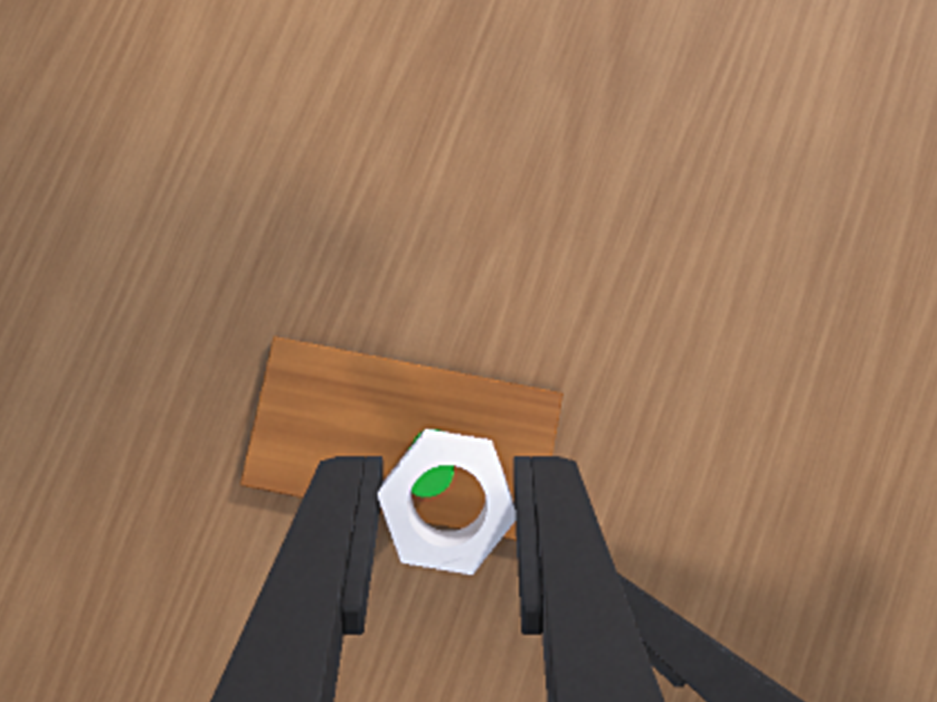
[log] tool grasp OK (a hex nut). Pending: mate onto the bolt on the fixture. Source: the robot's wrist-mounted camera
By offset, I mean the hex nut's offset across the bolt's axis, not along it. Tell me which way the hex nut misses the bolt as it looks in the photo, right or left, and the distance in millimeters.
Right, 5 millimeters

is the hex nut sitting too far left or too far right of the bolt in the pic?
too far right

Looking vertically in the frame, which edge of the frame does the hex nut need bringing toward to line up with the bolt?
The bottom edge

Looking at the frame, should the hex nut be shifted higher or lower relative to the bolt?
Lower

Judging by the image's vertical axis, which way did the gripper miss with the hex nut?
Up
